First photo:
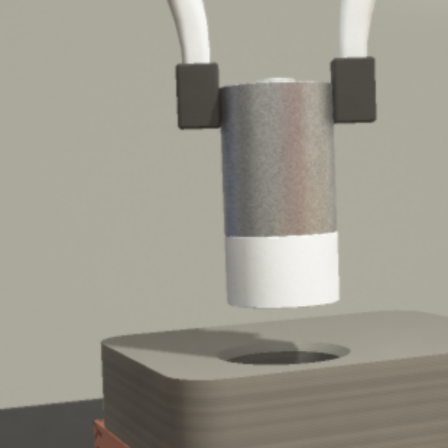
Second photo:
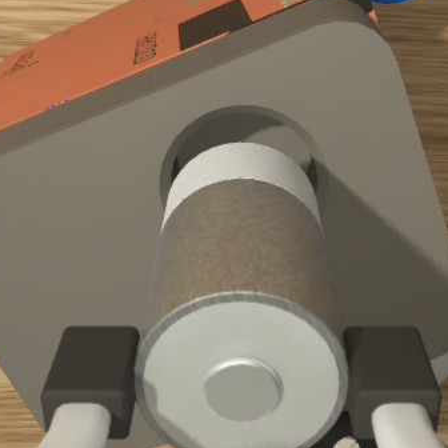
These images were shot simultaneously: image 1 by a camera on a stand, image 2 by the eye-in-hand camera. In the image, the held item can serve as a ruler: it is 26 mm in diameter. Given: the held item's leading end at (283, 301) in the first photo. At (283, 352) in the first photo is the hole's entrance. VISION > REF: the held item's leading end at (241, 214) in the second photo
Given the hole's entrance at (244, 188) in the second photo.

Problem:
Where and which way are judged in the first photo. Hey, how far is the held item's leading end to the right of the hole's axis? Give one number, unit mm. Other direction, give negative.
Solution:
+0.4
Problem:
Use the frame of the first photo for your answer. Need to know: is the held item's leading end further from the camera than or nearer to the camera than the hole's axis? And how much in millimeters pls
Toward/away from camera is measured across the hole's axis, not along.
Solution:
Nearer, 0.2 mm
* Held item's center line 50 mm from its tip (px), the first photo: (275, 85)
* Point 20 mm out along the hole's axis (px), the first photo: (279, 266)
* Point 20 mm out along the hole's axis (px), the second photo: (244, 236)
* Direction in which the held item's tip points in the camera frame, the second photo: [0.00, -0.52, 0.86]
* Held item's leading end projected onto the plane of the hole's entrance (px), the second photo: (241, 187)
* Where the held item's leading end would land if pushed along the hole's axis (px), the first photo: (284, 352)
